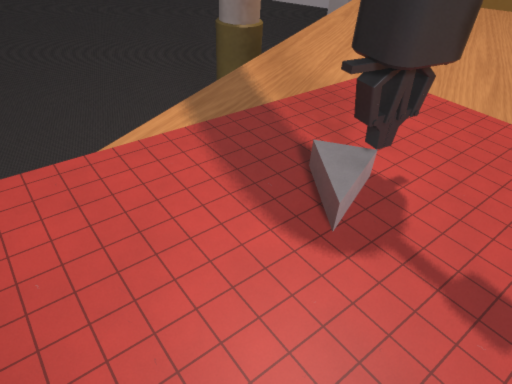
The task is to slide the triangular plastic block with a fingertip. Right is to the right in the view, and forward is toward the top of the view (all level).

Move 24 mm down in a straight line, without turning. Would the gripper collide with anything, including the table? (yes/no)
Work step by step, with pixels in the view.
Path of the gripper's tip: [377, 143] to [370, 167]
Height above the table: 36 mm to 13 mm
After 10 mm, a finger hits the triangular plastic block at [369, 149].
Answer: yes
